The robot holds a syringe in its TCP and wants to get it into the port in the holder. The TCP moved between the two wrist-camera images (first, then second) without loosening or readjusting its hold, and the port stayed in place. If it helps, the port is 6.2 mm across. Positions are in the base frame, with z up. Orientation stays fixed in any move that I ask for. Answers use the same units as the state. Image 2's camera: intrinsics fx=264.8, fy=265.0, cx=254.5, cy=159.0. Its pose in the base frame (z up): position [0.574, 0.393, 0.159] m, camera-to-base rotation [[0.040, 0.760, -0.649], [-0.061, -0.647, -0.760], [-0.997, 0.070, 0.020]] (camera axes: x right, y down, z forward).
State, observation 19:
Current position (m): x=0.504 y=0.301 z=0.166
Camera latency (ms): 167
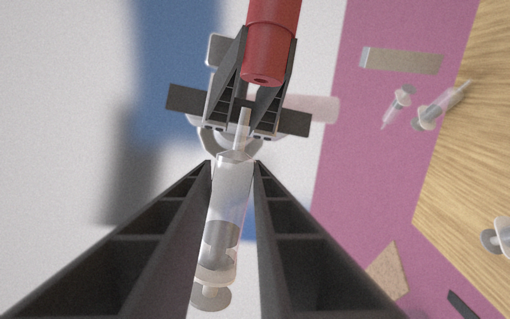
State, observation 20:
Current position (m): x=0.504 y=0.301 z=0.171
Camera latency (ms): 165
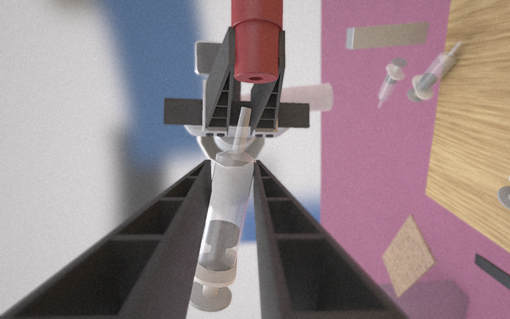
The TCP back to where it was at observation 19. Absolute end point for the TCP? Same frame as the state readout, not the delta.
x=0.504 y=0.301 z=0.166
